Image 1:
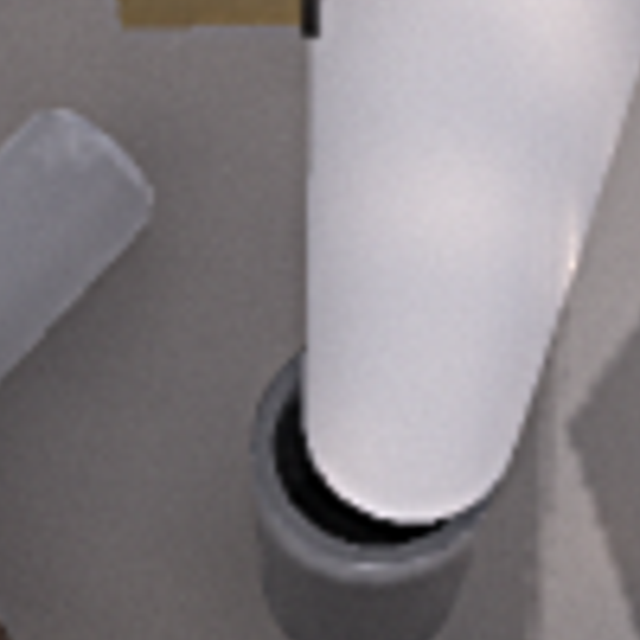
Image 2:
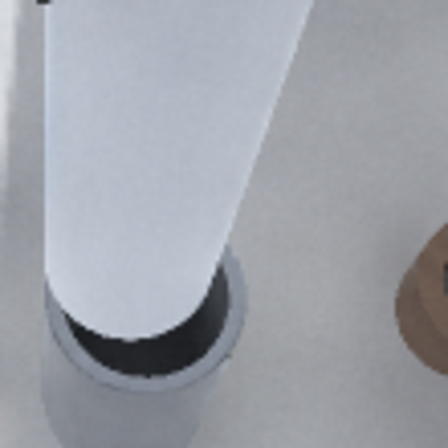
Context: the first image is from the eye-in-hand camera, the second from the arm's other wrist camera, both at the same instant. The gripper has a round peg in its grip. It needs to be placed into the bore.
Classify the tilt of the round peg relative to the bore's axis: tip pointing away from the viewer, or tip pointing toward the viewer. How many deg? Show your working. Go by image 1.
If it were straight, the round peg would be seen about 16° from end-on
It's seen about 17° from end-on
Its top leans 17 - 16 = 1° away from the viewer, so its tip points toward the viewer
So: Toward, 1°
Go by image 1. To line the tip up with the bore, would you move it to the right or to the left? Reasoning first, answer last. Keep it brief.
Tip at (409, 425), bore at (376, 445)
Gap along the axis ≈ 10.4 mm
Pushed straight in, it lands at (404, 456)
Its miss has a component of 28.7 px to the right
Scale that way ≈ 11.08 px/mm
Offset = 28.7 / 11.08 = 2.6 mm
So: Left
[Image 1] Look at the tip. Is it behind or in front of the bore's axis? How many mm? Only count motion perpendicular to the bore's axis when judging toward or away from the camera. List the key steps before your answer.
Image 1: tip at (409, 425), bore at (376, 445)
Image 2: tip at (128, 261), bore at (145, 296)
Let g be the gap along the axis, d the offset away from image 1's camera, and s the offset to the right in image 1
s ≈ 2.6 mm
In image 1 it looks 2.1 mm out along the axis: 0.27 g + 0.96 d - 0.02 s = 2.1
In image 2 it looks 3.3 mm out along the axis: 0.27 g - 0.96 d - 0.06 s = 3.3
Solving: g = 10.4 mm, d = -0.7 mm
So: In front, 0.7 mm
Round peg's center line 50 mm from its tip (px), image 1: (449, 199)
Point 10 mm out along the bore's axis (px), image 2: (151, 271)
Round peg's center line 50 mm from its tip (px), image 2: (157, 95)
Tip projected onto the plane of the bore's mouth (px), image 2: (123, 287)
